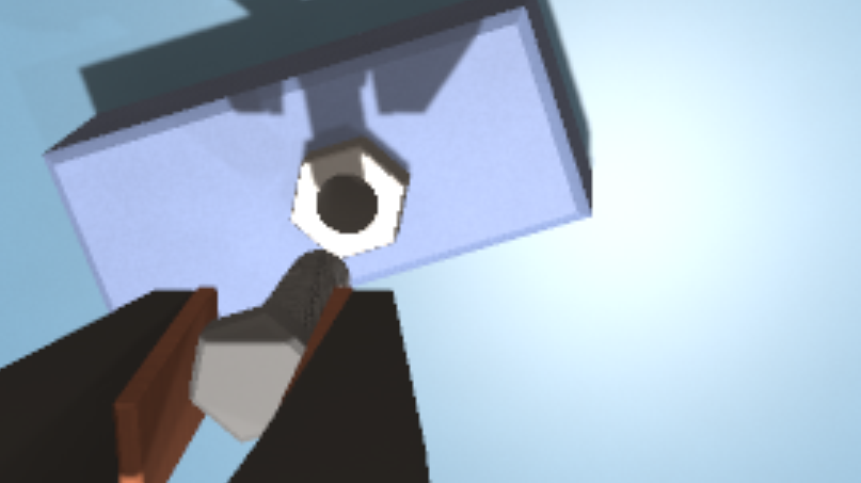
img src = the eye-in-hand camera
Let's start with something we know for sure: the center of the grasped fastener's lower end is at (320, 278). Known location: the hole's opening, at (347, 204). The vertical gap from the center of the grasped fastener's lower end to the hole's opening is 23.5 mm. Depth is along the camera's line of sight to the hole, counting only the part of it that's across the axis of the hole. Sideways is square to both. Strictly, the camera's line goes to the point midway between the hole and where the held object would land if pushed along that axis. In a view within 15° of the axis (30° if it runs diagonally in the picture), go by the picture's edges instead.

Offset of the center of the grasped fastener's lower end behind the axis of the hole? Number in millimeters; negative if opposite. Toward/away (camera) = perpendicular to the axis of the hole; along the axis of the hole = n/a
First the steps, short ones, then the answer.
Tip at (320, 278), hole at (347, 204)
Gap along the axis ≈ 23.5 mm
Pushed straight in, it lands at (348, 223)
Its miss has a component of 16.4 px away from the viewer
Scale that way ≈ 6.61 px/mm
Offset = 16.4 / 6.61 = 2.5 mm
=> 2.5
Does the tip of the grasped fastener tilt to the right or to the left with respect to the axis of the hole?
right
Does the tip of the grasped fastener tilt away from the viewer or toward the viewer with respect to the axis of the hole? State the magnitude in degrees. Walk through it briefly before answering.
Tip at (320, 278)
30 mm back along its center line: (273, 348)
If it were straight, that would be at (274, 369)
The difference has a component of 17.8 px toward the viewer
At about 8.41 px/mm, that's 17.8 / 8.41 = 2.1 mm
Its tail end leans asin(2.1 / 30) = 4° that way, so its tip points away from the viewer
=> 4 degrees away
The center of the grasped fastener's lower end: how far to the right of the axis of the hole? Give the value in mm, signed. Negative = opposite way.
1.4
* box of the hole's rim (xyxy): [315, 174, 378, 234]
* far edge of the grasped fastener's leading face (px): (307, 303)
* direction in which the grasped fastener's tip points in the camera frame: [0.00, -0.20, 0.98]
